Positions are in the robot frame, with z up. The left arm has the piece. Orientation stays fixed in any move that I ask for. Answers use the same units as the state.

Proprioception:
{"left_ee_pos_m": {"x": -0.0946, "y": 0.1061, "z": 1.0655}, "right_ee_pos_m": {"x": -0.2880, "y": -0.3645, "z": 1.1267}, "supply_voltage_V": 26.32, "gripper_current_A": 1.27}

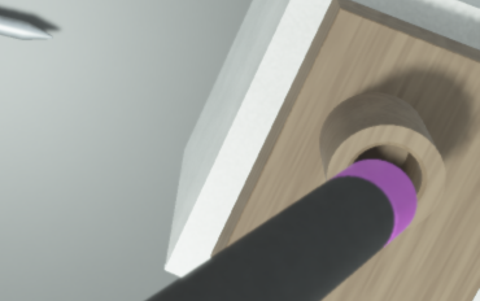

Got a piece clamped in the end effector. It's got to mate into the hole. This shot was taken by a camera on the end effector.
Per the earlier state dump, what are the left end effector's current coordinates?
{"x": -0.0946, "y": 0.1061, "z": 1.0655}
